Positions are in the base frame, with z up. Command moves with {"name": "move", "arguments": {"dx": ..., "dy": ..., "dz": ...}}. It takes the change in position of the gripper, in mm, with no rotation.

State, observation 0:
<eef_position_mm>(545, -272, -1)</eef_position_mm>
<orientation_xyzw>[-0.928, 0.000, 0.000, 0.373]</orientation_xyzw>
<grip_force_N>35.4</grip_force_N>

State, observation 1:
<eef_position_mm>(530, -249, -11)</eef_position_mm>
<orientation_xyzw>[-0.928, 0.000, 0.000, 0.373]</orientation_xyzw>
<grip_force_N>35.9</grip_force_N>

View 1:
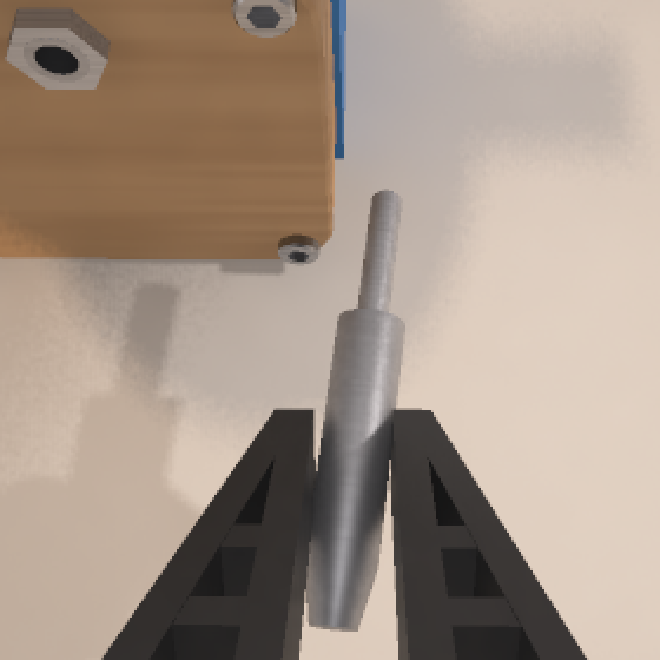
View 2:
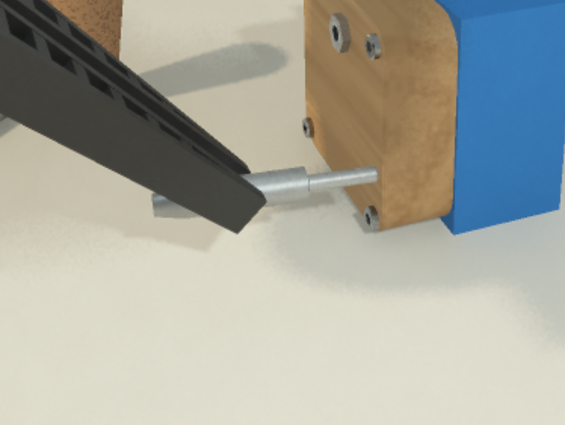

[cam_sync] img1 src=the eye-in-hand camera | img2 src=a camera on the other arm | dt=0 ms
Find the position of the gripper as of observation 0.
(545, -272, -1)
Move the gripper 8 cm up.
{"name": "move", "arguments": {"dx": 0, "dy": 0, "dz": 80}}
